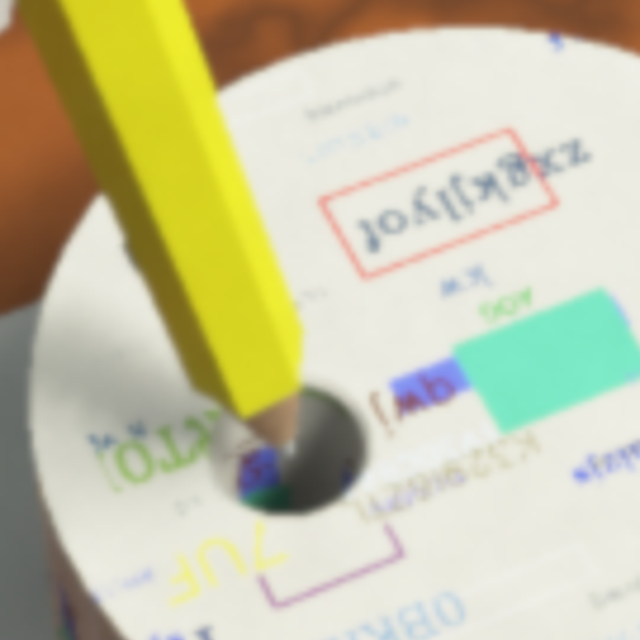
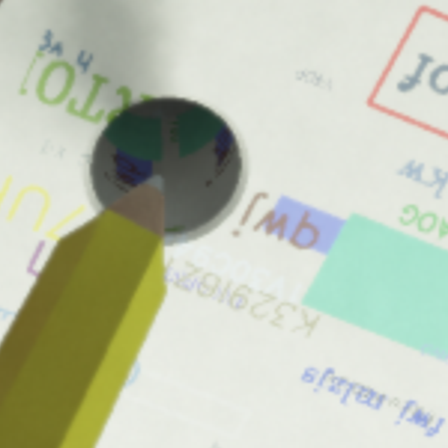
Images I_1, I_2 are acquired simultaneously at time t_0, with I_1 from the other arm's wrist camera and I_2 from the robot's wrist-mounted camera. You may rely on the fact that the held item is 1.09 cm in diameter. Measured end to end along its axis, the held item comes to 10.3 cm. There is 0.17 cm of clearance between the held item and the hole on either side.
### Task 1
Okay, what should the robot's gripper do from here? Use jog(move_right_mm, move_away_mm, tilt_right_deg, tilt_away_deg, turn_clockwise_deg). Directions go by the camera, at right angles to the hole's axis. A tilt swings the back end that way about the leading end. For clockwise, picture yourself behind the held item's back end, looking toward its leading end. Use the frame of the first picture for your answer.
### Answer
jog(0.0, 1.1, 10, 9, 0)
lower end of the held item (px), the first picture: (286, 452)
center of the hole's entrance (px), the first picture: (286, 443)
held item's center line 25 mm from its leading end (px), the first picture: (235, 329)
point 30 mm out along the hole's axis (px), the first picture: (283, 243)
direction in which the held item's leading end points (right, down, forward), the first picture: [0.16, 0.55, 0.82]
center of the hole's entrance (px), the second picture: (165, 170)
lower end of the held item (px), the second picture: (157, 180)
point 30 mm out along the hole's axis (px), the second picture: (173, 320)
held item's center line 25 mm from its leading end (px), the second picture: (98, 294)
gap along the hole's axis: 0.3 mm
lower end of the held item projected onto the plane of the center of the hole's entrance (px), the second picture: (157, 178)
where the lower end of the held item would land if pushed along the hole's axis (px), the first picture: (286, 454)
